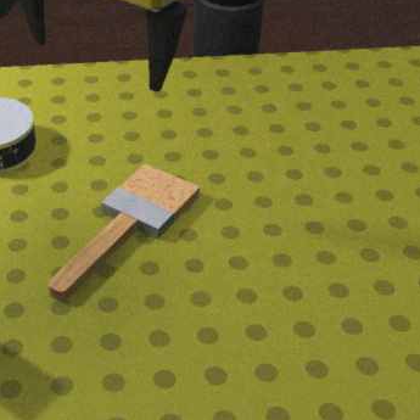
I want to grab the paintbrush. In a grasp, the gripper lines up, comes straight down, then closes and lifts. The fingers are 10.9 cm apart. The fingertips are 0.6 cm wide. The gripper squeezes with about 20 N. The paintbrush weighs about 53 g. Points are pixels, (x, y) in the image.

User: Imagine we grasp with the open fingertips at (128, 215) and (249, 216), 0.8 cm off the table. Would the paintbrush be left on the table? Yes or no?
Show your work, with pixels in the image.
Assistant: Way in: a finger hits the paintbrush at (122, 211).
Answer: Yes
